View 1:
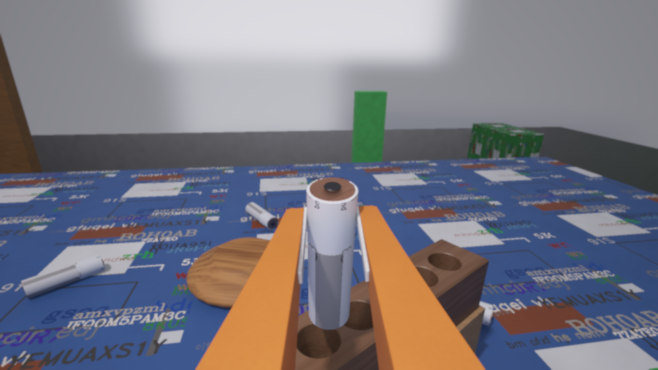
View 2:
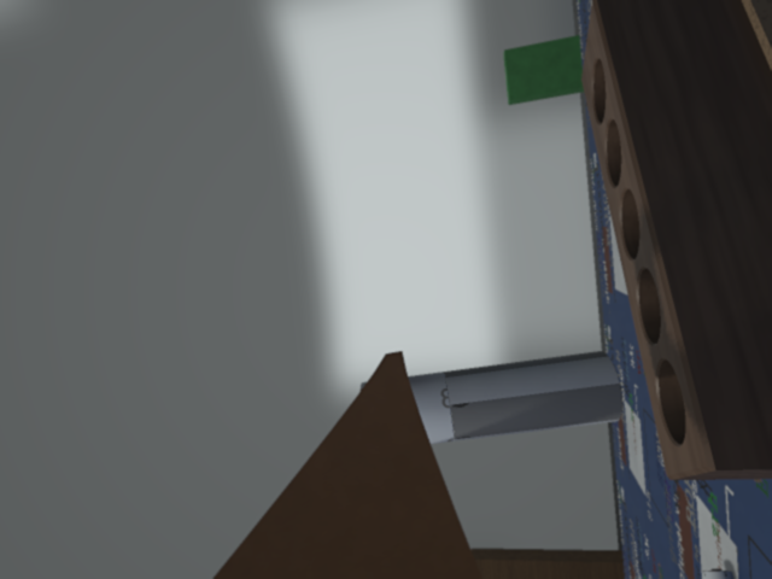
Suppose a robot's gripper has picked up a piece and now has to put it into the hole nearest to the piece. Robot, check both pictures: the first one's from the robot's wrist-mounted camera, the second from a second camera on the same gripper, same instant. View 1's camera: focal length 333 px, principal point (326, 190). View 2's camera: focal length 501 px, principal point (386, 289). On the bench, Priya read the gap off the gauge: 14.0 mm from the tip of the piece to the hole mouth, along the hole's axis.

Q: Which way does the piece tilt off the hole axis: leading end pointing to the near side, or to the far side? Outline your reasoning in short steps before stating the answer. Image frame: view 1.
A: Leading end at (328, 312)
50 mm back along its center line: (331, 223)
If it were straight, that would be at (331, 212)
The difference has a component of 9.0 px to the near side
At about 1.12 px/mm, that's 9.0 / 1.12 = 8.0 mm
Its rear end leans asin(8.0 / 50) = 9° that way, so its leading end points to the far side
Answer: Far side

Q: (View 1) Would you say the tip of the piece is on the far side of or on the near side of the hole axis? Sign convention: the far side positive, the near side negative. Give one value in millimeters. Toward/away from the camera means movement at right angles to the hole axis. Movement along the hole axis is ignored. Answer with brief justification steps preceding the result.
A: View 1: leading end at (328, 312), hole at (318, 338)
View 2: leading end at (609, 385), hole at (669, 401)
Let g be the gap along the axis, d the offset away from view 1's camera, and s the offset to the right in view 1
s ≈ 4.8 mm
In view 1 it looks 10.8 mm out along the axis: 0.71 g + 0.71 d - 0.01 s = 10.8
In view 2 it looks 13.2 mm out along the axis: 0.97 g + 0.23 d - 0.13 s = 13.2
Solving: g = 13.9 mm, d = 1.3 mm
Answer: 1.3

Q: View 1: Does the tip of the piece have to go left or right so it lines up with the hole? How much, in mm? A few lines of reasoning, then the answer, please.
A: Leading end at (328, 312), hole at (318, 338)
Gap along the axis ≈ 14.0 mm
Pushed straight in, it lands at (328, 336)
Its miss has a component of 10.2 px right
Scale that way ≈ 2.14 px/mm
Offset = 10.2 / 2.14 = 4.8 mm
Answer: Left, 4.8 mm
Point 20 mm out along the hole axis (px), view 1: (318, 304)
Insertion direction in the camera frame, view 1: [-0.02, 0.93, 0.36]
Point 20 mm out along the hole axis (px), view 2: (586, 405)
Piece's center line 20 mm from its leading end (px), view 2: (532, 395)
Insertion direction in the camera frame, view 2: [0.97, -0.10, -0.22]
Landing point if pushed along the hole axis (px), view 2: (667, 382)

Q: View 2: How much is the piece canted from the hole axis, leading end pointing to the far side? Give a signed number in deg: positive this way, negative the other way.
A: 8

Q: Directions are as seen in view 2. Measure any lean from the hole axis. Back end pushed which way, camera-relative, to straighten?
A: Away from the camera.
